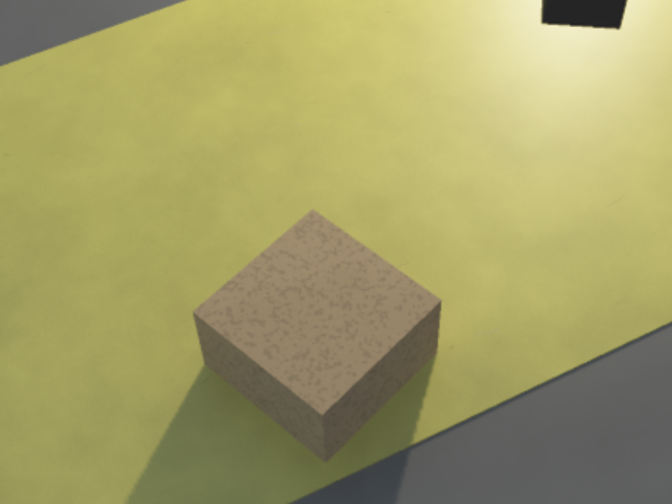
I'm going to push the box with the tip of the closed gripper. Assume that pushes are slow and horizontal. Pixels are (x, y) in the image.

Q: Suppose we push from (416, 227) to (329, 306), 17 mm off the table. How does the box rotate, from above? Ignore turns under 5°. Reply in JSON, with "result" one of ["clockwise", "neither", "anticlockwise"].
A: {"result": "anticlockwise"}
